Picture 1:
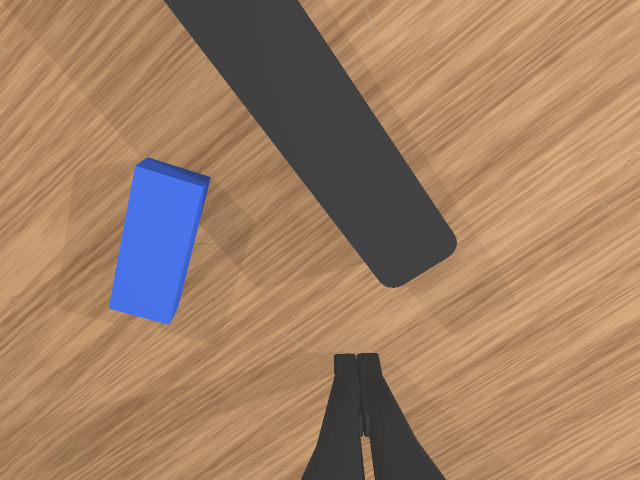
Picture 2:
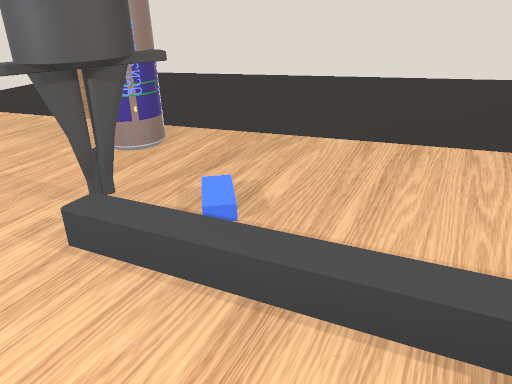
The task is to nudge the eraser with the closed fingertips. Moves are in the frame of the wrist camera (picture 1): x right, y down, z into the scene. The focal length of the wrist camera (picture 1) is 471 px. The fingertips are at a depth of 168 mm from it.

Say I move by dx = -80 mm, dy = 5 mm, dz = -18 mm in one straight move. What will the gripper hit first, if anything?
Nothing
